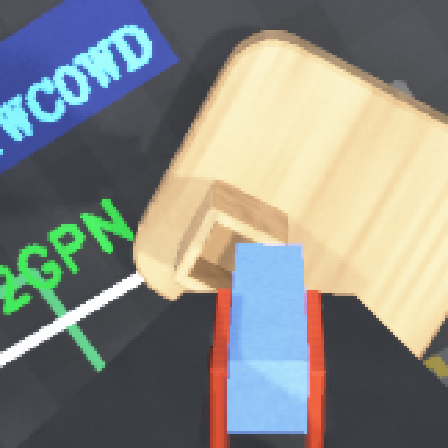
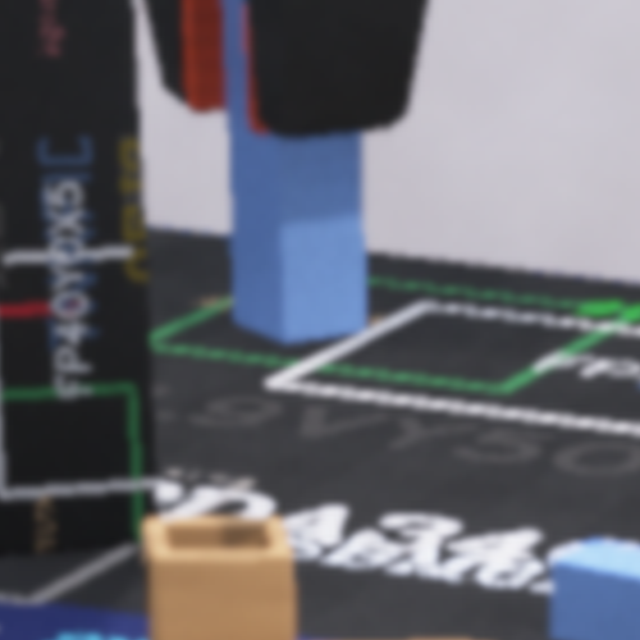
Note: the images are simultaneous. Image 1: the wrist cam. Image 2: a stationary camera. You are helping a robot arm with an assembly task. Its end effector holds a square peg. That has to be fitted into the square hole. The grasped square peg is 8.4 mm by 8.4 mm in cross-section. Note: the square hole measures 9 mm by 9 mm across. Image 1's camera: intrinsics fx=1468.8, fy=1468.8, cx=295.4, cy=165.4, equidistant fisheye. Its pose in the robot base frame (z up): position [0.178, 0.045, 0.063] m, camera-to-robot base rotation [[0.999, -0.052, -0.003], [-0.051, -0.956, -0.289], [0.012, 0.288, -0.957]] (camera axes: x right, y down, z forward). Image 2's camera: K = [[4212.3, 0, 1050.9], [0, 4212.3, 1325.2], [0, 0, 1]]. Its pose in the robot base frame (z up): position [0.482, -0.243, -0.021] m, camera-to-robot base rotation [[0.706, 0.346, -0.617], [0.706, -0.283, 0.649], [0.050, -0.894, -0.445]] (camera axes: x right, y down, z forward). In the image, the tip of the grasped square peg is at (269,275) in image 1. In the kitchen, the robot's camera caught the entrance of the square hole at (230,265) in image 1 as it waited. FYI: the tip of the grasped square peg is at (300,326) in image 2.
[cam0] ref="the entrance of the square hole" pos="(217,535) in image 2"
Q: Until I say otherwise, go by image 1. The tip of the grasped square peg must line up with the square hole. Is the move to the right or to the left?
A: Left
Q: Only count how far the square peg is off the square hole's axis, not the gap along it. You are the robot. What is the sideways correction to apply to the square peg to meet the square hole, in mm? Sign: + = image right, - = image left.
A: -5 mm
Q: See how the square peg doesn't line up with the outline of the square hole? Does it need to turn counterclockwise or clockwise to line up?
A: clockwise
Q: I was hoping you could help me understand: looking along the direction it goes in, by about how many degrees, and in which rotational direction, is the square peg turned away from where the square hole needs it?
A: 27° counterclockwise
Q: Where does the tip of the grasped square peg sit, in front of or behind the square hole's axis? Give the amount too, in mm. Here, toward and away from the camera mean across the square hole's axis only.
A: In front, 6 mm
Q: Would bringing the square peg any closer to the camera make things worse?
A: Yes
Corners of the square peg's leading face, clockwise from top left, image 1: (236,243), (302,244), (301,306), (236,305)
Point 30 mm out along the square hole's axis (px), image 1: (223,351)
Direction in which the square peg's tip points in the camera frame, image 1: [-0.01, -0.29, 0.96]
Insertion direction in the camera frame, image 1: [-0.01, -0.29, 0.96]
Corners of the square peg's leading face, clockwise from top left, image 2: (234,322), (315,311), (366,331), (284,342)
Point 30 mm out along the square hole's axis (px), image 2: (204,199)
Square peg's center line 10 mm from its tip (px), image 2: (297,212)
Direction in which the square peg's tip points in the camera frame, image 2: [-0.05, 0.89, 0.44]
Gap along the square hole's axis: 19 mm
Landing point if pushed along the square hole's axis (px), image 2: (306,540)
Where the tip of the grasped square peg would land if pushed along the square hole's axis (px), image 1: (269,225)
